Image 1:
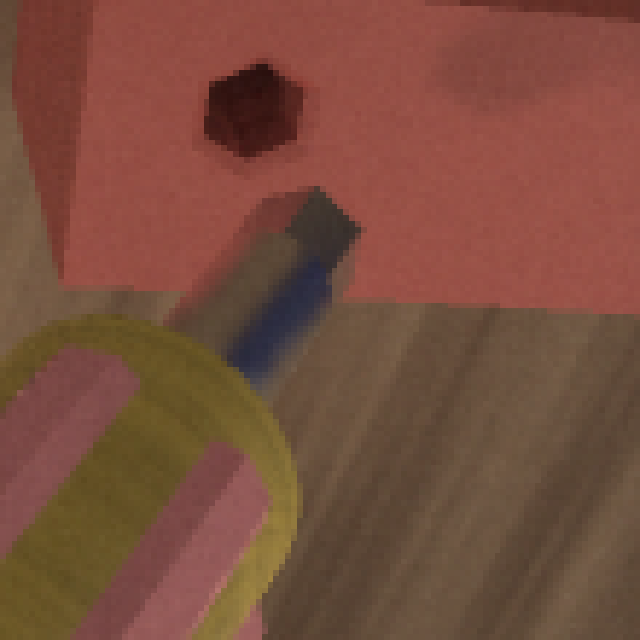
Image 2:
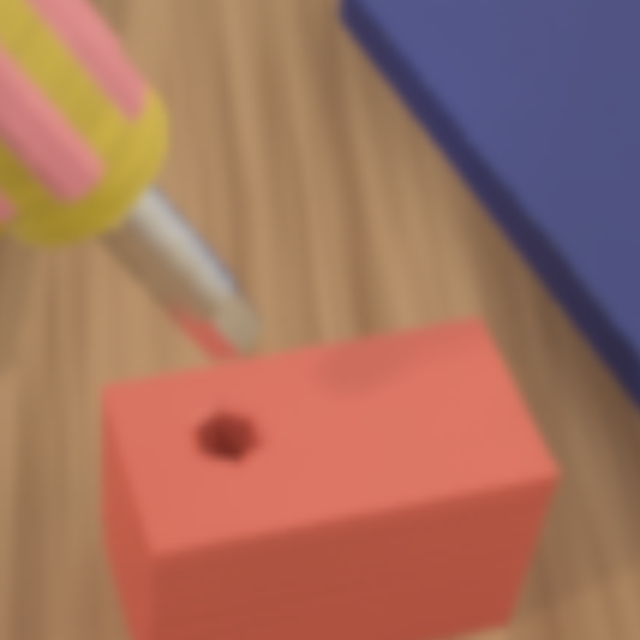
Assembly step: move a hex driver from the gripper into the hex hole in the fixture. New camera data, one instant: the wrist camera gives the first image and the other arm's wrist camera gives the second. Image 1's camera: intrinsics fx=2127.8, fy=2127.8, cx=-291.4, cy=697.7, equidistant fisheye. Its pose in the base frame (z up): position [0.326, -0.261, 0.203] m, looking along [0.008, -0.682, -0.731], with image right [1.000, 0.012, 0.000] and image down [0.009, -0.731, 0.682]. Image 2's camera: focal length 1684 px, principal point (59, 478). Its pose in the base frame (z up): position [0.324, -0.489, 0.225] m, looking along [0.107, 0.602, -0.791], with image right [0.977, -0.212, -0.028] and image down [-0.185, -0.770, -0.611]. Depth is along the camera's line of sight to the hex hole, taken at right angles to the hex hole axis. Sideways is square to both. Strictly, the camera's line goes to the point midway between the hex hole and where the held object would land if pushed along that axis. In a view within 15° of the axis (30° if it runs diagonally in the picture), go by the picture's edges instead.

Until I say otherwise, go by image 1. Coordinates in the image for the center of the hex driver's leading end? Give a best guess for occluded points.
(310, 237)

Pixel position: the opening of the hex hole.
(256, 118)

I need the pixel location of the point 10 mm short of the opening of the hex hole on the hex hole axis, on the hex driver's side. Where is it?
(281, 173)

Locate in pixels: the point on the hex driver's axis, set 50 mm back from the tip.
(65, 561)

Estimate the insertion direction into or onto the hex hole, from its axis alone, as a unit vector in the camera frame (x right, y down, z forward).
[0.00, -0.68, 0.73]

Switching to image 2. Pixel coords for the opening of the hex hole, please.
(227, 431)

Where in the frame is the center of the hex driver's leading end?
(235, 333)

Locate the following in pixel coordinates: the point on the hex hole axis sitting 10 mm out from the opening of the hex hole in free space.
(231, 384)

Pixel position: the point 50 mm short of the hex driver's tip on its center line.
(29, 105)

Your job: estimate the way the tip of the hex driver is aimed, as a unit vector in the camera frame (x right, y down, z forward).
[0.53, 0.45, 0.72]

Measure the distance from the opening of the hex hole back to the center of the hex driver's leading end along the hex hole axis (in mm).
20 mm

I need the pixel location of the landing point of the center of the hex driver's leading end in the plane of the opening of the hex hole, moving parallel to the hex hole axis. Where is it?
(227, 430)

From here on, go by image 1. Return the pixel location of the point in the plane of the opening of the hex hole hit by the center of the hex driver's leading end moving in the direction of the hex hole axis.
(256, 117)

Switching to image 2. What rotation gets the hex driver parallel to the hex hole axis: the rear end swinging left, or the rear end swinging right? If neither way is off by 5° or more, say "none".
Right

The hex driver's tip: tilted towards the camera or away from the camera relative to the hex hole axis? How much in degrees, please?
Away, 10°

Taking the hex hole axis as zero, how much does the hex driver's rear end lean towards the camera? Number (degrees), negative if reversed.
10

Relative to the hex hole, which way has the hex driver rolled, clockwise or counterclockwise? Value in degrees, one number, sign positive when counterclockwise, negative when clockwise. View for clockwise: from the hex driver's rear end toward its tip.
1

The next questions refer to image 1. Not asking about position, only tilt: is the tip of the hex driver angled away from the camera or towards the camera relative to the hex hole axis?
Away

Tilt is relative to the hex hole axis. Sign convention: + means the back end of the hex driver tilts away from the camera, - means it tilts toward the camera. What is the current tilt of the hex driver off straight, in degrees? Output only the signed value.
-18
